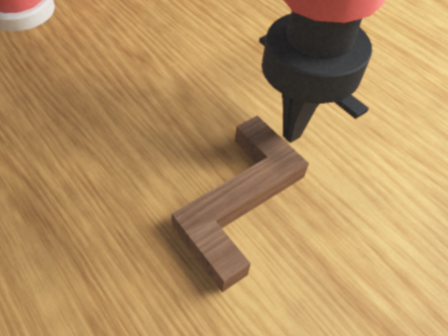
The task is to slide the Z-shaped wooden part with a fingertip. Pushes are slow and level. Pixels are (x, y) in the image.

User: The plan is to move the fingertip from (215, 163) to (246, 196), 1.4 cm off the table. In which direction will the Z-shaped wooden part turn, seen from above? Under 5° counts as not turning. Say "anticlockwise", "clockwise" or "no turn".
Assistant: no turn
